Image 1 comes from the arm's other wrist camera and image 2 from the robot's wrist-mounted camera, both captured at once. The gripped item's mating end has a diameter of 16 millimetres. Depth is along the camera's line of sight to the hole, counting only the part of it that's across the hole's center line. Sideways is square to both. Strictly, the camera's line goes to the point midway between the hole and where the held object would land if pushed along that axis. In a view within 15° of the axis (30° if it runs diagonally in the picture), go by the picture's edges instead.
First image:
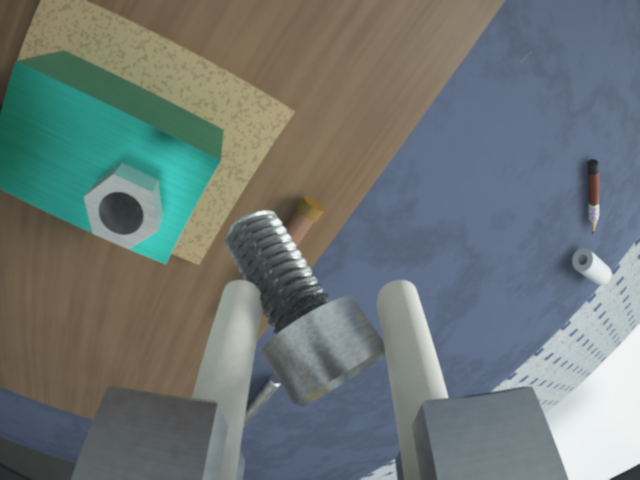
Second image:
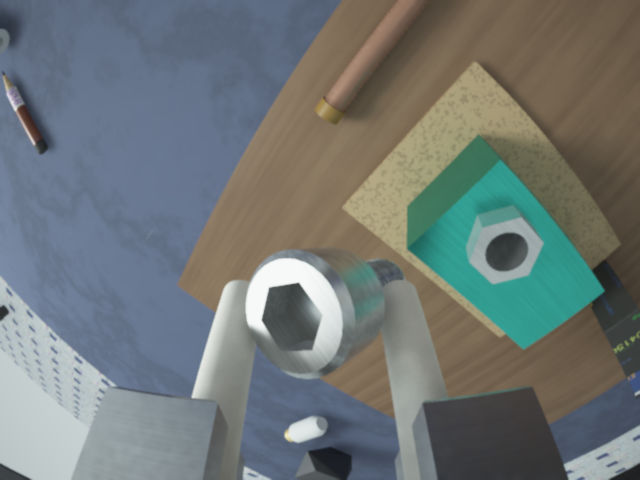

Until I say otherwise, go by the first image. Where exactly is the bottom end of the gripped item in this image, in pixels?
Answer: (250, 228)

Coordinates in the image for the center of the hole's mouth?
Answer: (120, 214)

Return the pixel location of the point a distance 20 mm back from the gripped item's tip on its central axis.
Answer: (287, 291)

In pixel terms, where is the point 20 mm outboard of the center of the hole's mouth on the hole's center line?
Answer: (104, 248)

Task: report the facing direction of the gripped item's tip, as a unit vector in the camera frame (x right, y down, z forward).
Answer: [-0.52, -0.77, 0.37]

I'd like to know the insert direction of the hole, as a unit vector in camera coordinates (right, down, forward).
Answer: [-0.23, -0.55, 0.80]

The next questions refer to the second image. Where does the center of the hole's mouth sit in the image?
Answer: (507, 252)

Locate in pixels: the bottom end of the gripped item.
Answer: (381, 284)

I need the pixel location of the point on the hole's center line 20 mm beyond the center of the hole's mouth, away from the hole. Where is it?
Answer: (520, 287)

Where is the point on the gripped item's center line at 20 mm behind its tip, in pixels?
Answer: (351, 296)

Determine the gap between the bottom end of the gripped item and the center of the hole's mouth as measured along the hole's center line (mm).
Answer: 24

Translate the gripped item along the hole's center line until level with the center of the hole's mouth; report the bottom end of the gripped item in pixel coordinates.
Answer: (387, 243)

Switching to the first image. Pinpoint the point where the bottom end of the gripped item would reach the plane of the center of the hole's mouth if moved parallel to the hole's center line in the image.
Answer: (246, 189)

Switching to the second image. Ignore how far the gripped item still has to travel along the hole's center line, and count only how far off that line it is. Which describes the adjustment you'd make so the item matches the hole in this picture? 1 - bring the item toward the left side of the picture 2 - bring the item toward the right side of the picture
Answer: 2

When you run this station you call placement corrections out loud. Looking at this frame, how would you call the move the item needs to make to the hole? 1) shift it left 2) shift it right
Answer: 2

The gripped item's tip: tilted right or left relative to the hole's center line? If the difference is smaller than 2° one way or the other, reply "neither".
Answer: Right

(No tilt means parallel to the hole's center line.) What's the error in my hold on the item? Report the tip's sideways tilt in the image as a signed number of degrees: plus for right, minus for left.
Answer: 10°

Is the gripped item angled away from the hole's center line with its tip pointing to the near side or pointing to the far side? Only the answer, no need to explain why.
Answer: Far side

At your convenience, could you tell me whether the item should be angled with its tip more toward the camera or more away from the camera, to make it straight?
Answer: Toward
